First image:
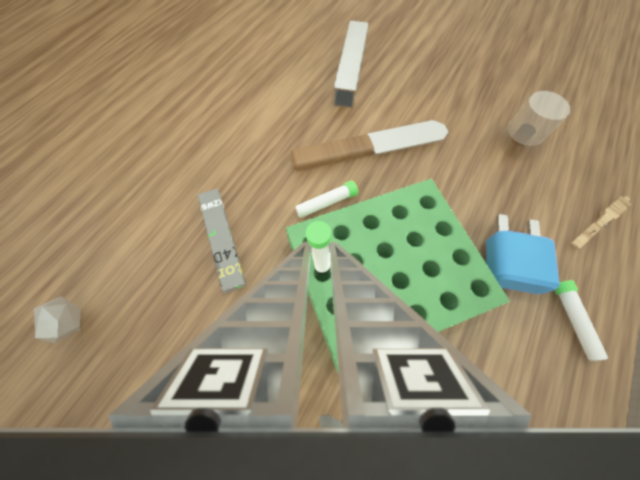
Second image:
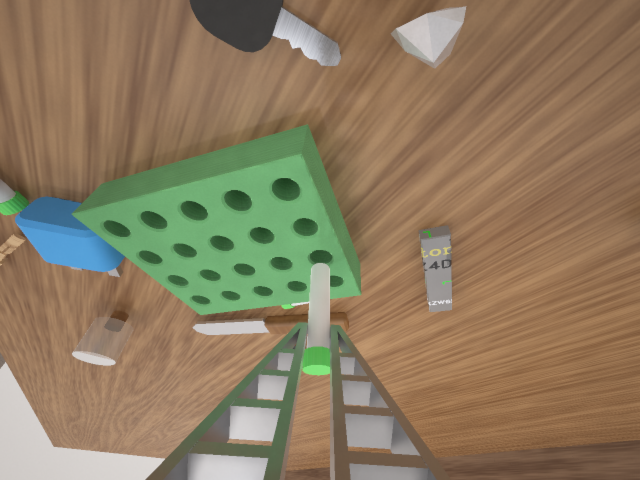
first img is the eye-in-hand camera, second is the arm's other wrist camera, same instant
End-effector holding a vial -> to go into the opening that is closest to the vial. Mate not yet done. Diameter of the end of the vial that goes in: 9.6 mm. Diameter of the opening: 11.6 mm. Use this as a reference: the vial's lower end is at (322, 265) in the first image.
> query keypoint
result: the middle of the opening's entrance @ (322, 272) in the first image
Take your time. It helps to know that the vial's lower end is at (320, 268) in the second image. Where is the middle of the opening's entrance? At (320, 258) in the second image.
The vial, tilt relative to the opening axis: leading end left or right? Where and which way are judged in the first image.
Right

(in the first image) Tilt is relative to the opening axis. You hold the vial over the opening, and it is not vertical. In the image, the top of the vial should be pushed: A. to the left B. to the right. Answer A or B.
B

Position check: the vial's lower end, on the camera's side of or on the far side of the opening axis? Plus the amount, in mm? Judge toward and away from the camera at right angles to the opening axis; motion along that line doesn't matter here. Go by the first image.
4 mm to the far side
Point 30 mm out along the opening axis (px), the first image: (323, 256)
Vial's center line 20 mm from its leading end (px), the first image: (320, 254)
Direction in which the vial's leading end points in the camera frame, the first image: [0.04, 0.40, 0.92]
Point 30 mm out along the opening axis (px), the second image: (316, 312)
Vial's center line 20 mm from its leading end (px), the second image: (319, 303)
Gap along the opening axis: 3 mm
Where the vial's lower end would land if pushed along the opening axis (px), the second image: (321, 263)
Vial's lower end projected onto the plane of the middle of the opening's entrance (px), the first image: (322, 266)

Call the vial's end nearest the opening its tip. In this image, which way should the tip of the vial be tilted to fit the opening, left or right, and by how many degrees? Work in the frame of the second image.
Right, 3 degrees

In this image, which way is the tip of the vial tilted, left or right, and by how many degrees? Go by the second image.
Left, 3 degrees

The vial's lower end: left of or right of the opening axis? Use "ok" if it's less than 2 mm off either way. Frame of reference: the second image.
ok
